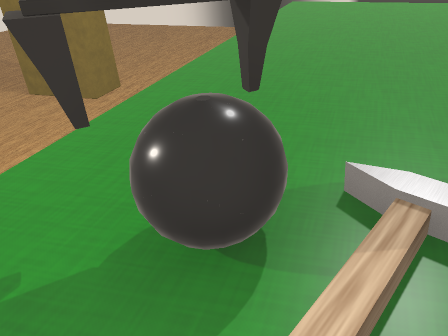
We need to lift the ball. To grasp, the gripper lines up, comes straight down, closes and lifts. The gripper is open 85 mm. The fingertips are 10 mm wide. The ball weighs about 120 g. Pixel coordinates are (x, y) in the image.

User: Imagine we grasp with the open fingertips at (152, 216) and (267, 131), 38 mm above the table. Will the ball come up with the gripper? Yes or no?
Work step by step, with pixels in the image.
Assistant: Way in: clear.
The fingers overlap it by 35 mm from their tips.
Width at the pads: 72 mm
Once gripped, the pads press on it about 10° from head-on.
Weight: about 120 g
Center of mass: (211, 169), 4 mm horizontally from the middle of where it's gripped
The pads can hold that.
Answer: Yes
